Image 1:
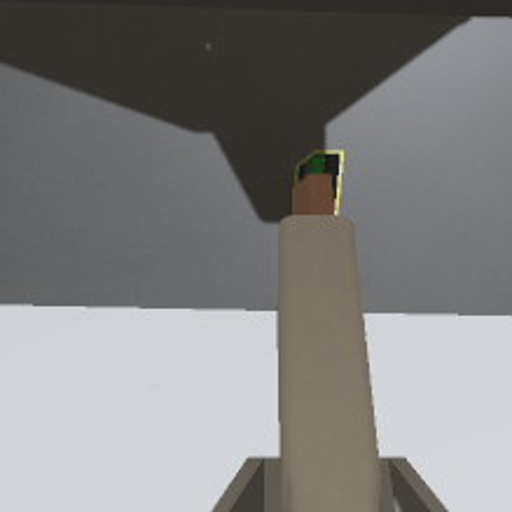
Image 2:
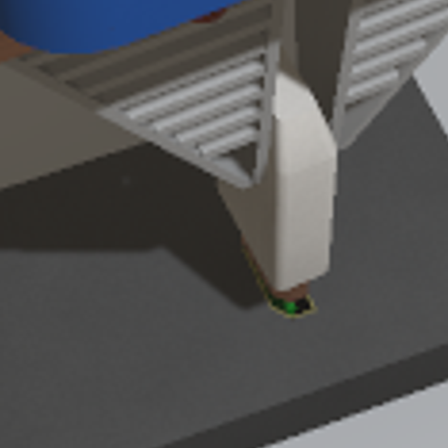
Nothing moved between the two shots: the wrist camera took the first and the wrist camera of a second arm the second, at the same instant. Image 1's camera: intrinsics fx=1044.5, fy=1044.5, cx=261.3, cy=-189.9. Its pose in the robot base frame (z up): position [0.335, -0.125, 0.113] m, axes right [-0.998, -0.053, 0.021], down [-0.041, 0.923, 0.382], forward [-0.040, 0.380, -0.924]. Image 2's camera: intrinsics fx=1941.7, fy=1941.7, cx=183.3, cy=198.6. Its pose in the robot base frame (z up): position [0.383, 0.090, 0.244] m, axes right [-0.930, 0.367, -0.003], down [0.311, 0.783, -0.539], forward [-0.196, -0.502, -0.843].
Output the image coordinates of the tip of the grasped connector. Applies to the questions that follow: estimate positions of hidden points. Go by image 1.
x=310, y=218
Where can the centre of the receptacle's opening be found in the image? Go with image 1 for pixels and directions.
x=316, y=199
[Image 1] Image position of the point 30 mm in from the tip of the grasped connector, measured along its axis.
x=324, y=456
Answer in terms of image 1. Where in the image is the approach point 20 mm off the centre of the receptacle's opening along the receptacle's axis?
x=329, y=336
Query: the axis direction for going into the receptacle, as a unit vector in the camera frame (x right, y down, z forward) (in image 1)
[-0.02, -0.38, 0.92]
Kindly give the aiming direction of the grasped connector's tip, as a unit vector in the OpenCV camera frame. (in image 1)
[0.00, -0.38, 0.92]
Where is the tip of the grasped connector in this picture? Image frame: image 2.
x=270, y=261
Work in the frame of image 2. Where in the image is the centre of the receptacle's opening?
x=275, y=272
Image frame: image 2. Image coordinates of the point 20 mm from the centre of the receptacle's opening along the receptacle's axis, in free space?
x=281, y=194
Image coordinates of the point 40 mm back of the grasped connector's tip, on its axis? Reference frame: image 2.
x=275, y=92
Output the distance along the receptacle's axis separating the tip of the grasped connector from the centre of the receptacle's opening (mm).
3.4 mm
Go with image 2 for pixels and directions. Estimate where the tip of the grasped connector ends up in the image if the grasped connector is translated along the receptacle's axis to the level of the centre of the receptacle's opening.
x=269, y=274
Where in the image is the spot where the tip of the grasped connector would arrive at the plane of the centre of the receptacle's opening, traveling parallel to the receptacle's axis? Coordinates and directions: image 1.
x=309, y=198
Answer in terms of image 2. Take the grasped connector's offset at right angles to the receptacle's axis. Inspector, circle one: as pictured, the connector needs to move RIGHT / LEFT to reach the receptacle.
Right
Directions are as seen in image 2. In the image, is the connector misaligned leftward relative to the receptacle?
Yes
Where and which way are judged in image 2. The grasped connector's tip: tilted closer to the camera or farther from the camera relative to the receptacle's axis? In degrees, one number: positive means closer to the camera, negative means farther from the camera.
-1
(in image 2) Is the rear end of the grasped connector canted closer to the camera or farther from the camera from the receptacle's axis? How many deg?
closer, 1°
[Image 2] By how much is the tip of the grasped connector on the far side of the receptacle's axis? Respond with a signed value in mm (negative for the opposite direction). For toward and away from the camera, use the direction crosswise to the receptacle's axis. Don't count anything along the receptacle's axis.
-0.3
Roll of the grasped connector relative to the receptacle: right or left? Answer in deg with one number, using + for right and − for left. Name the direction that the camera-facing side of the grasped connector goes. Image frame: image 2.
3
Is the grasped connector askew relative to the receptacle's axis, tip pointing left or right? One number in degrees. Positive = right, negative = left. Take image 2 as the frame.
1
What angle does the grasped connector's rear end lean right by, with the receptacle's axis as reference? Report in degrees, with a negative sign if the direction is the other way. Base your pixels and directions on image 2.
-1
